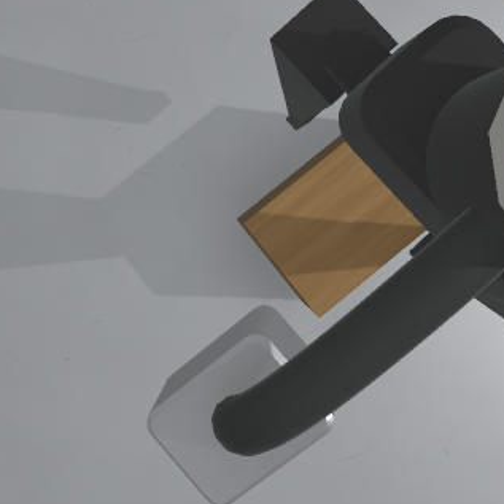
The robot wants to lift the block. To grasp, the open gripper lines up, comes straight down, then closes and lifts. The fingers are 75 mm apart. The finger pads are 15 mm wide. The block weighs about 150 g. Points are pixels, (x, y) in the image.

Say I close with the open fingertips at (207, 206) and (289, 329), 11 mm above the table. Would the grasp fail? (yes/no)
yes
